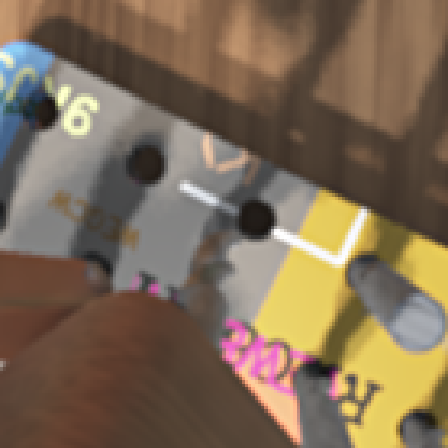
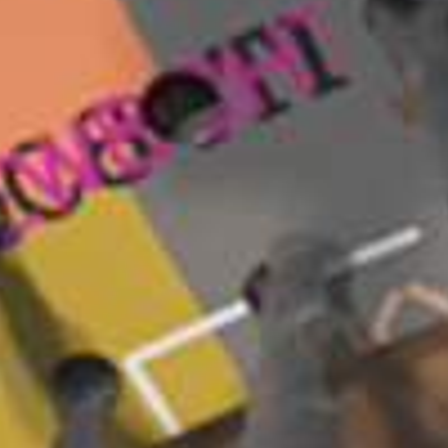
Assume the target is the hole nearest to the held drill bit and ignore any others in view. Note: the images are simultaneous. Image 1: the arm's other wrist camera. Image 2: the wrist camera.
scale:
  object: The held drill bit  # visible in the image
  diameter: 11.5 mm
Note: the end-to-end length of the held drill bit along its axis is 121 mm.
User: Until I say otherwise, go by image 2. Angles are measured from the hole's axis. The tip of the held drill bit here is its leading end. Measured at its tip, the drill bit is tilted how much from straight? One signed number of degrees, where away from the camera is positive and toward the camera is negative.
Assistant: +9°

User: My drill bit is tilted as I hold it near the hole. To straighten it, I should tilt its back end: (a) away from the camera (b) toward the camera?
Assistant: a

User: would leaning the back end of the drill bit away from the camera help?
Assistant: yes

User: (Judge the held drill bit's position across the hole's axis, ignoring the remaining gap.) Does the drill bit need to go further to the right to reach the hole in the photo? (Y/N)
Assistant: N

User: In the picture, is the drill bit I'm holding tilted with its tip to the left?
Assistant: No

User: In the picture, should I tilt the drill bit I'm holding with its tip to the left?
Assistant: Yes

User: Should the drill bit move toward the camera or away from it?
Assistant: away

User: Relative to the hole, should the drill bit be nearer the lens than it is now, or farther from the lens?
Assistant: Farther

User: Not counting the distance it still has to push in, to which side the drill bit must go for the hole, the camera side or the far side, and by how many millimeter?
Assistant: To the far side, 8 mm.
